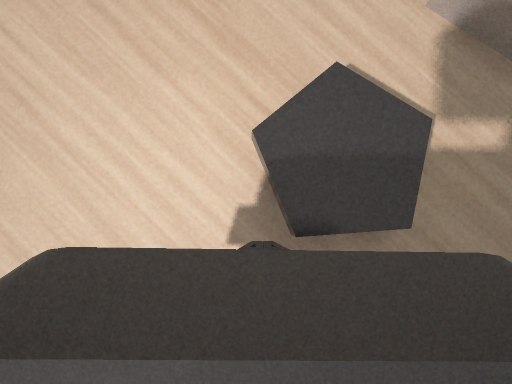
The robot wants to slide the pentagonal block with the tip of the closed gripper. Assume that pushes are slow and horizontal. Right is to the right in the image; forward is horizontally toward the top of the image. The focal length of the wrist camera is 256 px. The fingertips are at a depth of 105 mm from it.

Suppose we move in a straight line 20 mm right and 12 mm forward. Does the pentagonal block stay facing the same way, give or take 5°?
No

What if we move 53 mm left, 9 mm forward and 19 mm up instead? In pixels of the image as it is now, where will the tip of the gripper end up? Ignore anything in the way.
(106, 225)

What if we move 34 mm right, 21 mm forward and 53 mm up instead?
(433, 178)
